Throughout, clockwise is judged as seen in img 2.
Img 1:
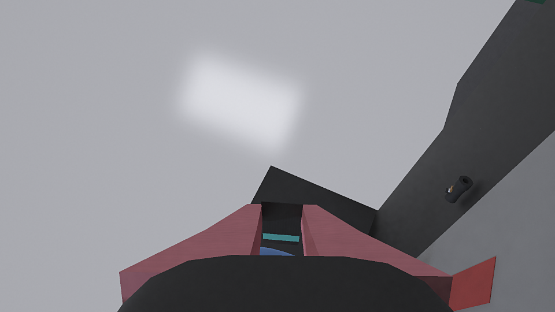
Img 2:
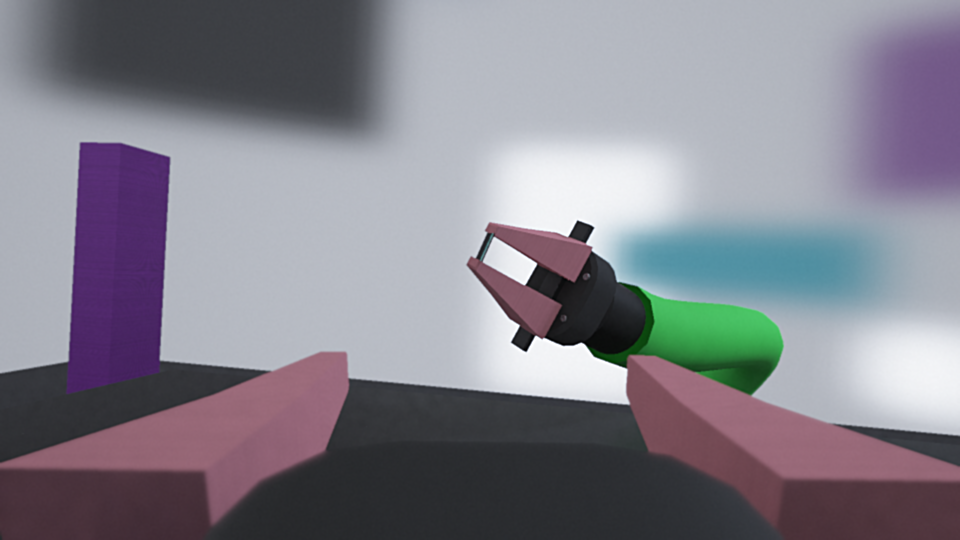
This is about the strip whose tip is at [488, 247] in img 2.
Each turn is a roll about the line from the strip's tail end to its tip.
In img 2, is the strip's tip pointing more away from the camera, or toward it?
Toward
